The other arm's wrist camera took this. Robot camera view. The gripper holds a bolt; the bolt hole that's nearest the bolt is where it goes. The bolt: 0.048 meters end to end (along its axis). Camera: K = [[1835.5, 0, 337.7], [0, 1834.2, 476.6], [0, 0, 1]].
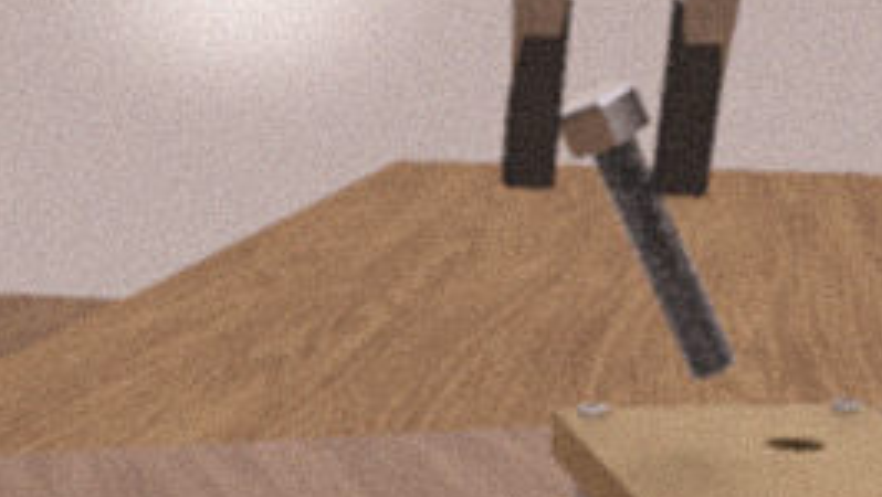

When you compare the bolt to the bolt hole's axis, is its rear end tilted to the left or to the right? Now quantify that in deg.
left, 26 degrees

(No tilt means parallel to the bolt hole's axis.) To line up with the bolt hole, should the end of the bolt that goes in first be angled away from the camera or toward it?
toward

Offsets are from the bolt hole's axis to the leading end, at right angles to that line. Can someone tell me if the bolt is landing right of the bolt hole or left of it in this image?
It's landing left of it.

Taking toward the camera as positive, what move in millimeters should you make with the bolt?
6 mm

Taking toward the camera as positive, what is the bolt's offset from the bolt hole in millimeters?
-6 mm

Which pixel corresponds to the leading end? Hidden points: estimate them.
[714, 369]

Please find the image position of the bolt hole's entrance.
[795, 444]

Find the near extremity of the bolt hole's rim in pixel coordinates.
[795, 451]

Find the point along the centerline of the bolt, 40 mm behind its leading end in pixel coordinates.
[611, 143]

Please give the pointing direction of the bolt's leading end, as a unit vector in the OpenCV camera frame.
[0.45, 0.85, 0.29]

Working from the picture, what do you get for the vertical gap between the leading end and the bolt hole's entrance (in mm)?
10 mm

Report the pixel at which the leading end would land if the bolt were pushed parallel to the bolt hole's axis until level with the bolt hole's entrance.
[710, 430]

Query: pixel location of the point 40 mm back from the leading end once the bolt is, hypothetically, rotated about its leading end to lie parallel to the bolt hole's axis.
[730, 113]
